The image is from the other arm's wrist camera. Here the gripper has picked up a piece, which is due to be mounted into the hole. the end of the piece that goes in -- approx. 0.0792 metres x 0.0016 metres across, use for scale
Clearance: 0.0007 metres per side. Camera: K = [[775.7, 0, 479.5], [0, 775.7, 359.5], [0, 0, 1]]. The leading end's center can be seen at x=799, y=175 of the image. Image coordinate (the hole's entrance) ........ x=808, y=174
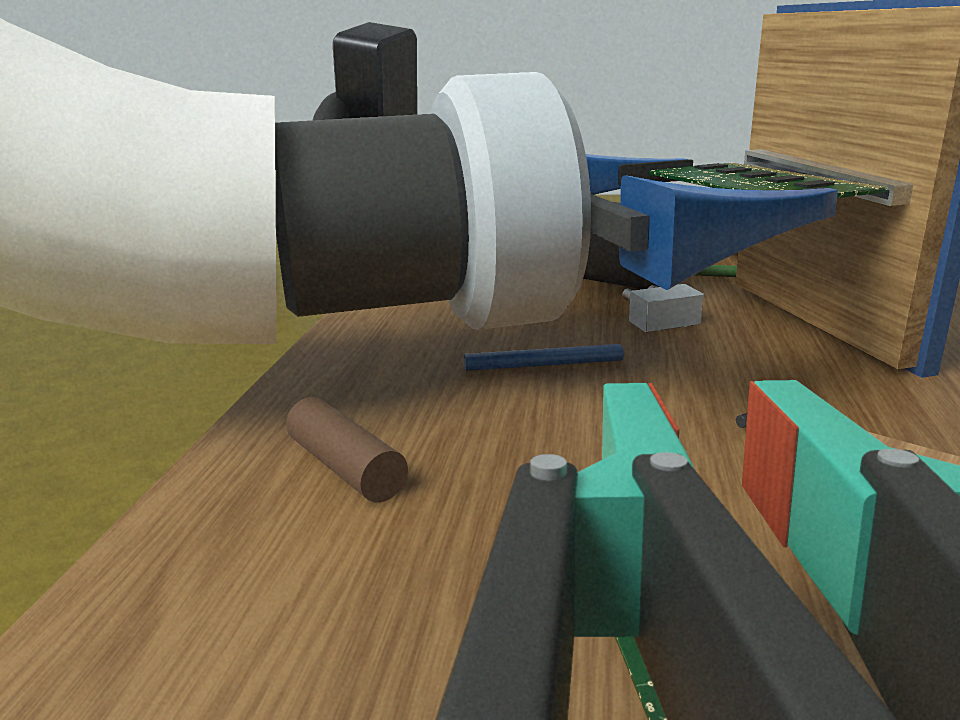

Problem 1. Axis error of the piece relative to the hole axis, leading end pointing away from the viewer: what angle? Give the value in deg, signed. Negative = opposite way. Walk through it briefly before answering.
If it were straight, the piece would be seen about 54° from end-on
It's seen about 49° from end-on
Its rear end leans 54 - 49 = 5° toward the viewer, so its leading end points away from the viewer
Final answer: 5

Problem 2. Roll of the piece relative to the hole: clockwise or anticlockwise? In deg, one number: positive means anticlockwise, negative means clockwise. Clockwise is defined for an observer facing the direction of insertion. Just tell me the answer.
2

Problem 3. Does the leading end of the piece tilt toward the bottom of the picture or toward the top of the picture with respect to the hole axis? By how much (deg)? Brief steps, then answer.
Leading end at x=799, y=175
30 mm back along its center line: x=730, y=182
If it were straight, that would be at x=725, y=181
The difference has a component of 1.6 px toward the bottom of the picture
At about 2.9 px/mm, that's 1.6 / 2.9 = 0.6 mm
Its rear end leans asin(0.6 / 30) = 1° that way, so its leading end points toward the top of the picture
Final answer: 1° up
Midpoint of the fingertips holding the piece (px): x=750, y=182
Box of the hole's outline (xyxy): [747, 155, 888, 199]
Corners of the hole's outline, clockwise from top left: x=747, y=155, x=888, y=189, x=887, y=199, x=747, y=162
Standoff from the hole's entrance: 3.8 mm
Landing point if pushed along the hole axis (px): x=809, y=174
